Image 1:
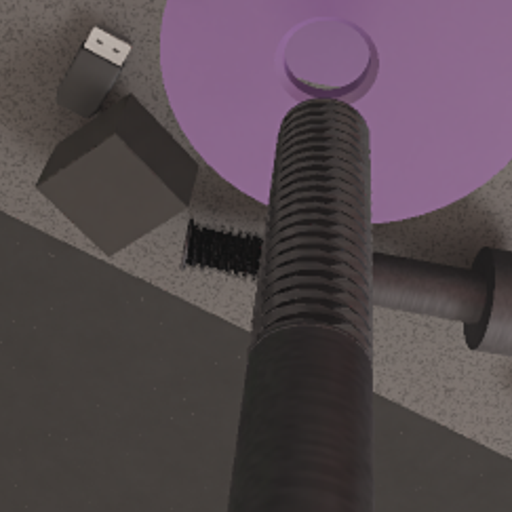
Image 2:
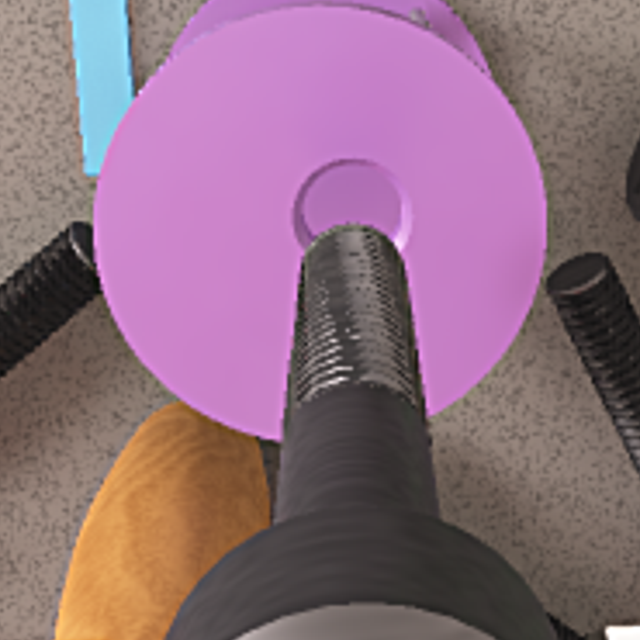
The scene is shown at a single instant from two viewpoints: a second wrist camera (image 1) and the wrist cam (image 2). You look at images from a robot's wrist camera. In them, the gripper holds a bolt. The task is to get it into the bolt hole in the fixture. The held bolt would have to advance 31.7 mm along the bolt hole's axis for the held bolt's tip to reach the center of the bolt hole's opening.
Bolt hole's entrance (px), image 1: (326, 64)
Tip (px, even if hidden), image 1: (323, 134)
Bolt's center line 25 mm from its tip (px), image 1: (319, 206)
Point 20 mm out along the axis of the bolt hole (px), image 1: (325, 104)
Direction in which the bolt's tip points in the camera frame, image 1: [0.07, -0.52, 0.85]
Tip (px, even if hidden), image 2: (352, 273)
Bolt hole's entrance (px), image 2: (352, 216)
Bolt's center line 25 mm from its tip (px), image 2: (353, 328)
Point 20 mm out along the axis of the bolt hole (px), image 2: (353, 252)
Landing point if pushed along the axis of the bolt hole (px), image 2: (351, 213)
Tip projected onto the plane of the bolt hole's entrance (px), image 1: (326, 66)
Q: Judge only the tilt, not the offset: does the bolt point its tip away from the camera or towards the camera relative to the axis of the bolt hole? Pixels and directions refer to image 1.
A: Towards
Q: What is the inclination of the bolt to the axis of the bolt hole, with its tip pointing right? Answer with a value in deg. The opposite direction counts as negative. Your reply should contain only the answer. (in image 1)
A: 1
